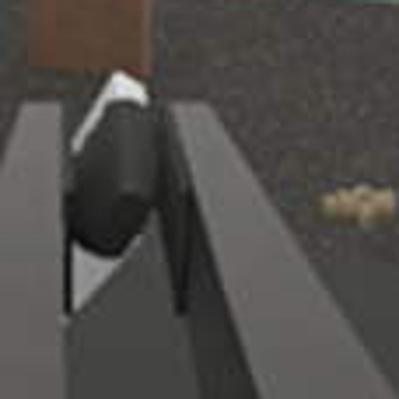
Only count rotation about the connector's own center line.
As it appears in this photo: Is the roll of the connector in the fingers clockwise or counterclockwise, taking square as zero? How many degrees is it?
Clockwise, 30°
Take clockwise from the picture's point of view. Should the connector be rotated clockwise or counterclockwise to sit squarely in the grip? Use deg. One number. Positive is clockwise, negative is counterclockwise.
-30
